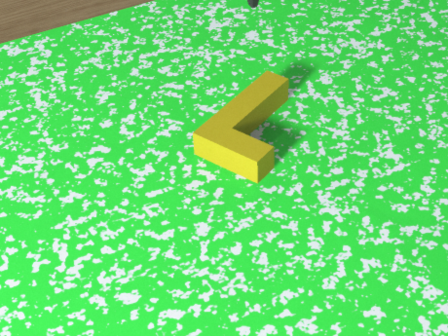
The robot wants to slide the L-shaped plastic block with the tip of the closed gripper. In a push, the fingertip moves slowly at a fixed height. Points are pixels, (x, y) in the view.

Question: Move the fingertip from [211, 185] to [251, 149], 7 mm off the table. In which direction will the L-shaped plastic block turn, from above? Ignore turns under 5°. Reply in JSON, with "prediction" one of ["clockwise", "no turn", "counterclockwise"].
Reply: {"prediction": "counterclockwise"}
